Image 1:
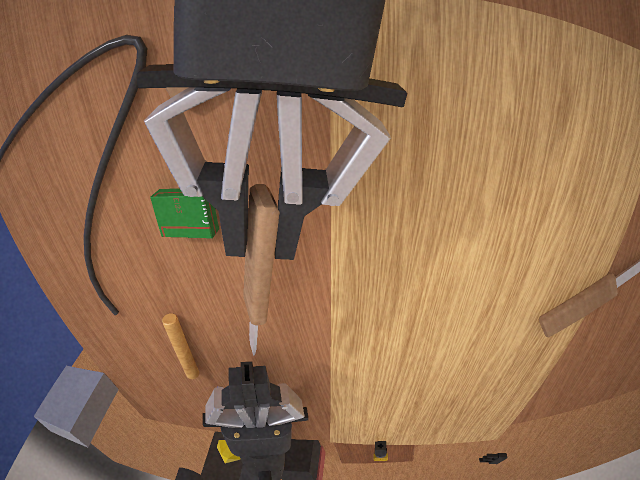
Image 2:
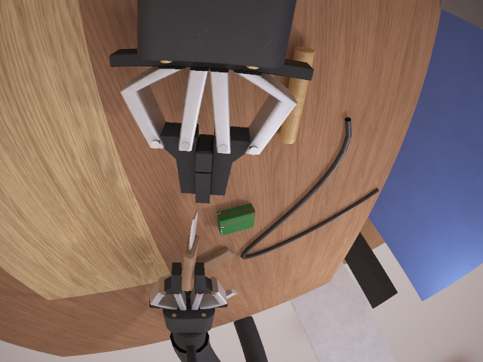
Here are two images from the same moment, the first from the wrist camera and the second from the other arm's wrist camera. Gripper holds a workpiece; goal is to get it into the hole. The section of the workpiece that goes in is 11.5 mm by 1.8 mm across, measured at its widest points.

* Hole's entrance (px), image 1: (246, 372)
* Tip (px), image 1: (252, 349)
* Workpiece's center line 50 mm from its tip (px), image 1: (255, 293)
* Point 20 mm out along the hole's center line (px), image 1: (244, 356)
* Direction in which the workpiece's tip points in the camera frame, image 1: [-0.18, 0.80, 0.57]
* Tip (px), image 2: (195, 214)
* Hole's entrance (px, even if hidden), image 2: (203, 192)
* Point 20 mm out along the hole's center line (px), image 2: (202, 214)
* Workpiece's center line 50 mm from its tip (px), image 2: (190, 253)
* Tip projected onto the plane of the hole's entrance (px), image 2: (195, 189)
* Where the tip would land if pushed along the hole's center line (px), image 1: (254, 369)
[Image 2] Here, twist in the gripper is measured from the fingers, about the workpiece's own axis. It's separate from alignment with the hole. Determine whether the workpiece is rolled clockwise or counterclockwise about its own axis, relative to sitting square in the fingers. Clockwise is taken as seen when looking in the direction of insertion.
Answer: Counterclockwise
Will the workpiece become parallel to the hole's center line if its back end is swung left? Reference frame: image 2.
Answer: No
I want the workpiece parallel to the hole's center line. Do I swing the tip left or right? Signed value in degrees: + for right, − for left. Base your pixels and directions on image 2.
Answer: -5
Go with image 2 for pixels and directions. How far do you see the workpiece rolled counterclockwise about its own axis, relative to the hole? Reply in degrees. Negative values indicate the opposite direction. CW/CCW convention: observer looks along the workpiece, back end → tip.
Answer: 10
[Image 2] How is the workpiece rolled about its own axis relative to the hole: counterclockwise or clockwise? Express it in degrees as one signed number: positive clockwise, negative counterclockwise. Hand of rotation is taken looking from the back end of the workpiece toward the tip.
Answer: -10
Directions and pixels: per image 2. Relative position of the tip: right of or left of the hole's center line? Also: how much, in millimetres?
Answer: Left, 5.2 mm
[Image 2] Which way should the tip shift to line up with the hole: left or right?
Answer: Right
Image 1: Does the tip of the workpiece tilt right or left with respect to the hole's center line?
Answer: Left
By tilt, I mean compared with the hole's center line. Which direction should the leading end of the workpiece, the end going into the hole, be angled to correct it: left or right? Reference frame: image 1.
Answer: right
